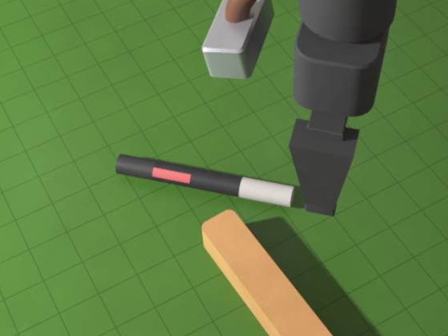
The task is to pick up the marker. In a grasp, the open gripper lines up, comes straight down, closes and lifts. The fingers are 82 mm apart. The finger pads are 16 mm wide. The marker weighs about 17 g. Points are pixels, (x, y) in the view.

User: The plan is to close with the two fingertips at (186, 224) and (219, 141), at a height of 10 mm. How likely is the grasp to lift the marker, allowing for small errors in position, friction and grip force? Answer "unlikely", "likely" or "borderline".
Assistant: borderline
